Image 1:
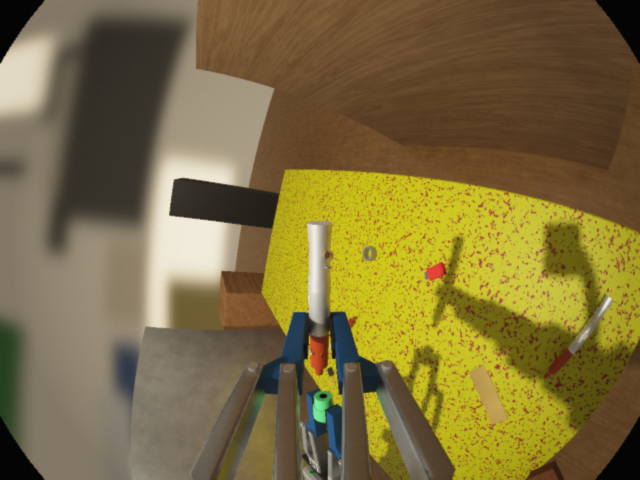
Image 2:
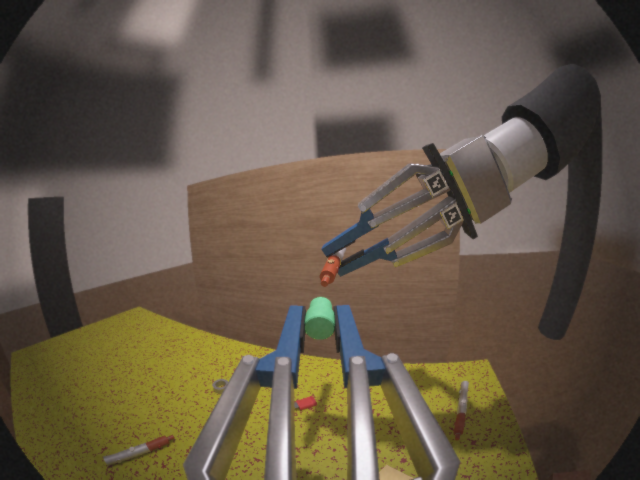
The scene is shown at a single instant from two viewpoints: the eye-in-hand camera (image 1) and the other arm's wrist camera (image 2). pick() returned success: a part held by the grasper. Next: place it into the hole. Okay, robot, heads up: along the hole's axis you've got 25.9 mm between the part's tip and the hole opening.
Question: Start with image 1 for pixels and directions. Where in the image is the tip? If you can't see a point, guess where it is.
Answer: (319, 373)
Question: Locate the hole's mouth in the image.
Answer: (323, 395)
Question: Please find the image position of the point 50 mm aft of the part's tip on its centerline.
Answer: (319, 317)
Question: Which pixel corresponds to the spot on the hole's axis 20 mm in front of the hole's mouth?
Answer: (322, 376)
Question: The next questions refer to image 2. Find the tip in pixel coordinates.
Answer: (324, 283)
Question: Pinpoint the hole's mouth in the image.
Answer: (320, 306)
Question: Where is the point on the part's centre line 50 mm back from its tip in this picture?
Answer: (336, 257)
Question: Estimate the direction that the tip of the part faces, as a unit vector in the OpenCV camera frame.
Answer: [-0.24, 0.33, -0.91]
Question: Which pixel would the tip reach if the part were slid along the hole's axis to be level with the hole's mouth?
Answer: (323, 301)
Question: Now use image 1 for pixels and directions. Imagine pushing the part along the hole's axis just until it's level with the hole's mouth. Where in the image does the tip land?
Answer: (320, 398)
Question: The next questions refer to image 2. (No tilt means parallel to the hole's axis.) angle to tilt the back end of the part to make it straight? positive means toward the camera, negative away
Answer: -5°
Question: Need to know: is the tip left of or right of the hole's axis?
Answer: Right
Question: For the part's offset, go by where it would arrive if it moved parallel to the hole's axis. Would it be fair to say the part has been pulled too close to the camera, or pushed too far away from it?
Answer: pulled
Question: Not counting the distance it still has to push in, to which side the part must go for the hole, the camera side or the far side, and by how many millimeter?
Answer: To the far side, 4 mm.
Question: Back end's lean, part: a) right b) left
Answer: a
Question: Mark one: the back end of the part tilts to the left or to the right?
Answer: right
